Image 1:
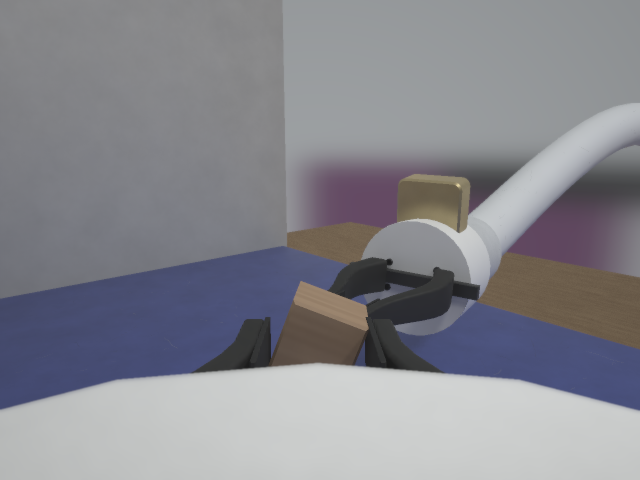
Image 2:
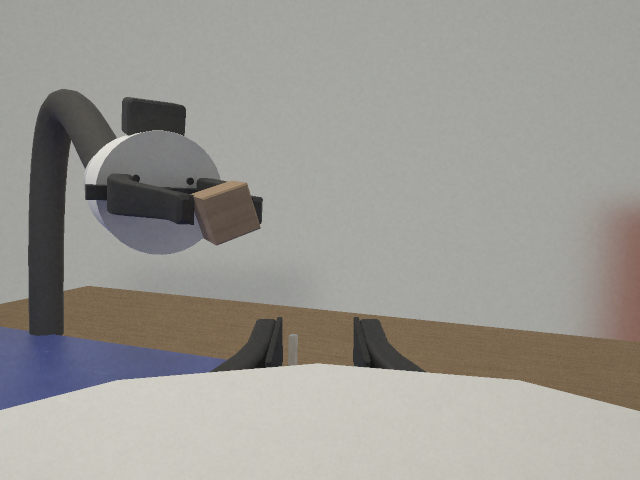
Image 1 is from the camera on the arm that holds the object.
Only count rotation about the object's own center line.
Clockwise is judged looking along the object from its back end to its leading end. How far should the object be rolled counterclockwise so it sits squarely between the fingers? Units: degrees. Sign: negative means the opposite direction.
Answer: 20.6
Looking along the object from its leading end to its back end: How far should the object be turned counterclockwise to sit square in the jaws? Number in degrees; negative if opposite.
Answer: -20.6
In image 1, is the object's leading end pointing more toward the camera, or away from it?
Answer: Away
